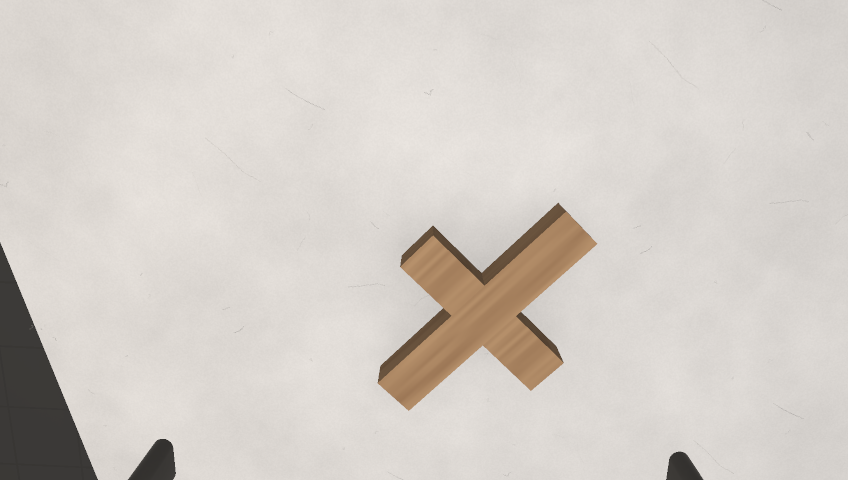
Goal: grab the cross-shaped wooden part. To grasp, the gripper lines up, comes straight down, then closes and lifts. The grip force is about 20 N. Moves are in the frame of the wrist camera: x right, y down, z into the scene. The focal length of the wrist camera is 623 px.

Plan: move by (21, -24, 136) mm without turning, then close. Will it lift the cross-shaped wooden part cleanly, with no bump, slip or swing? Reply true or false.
true
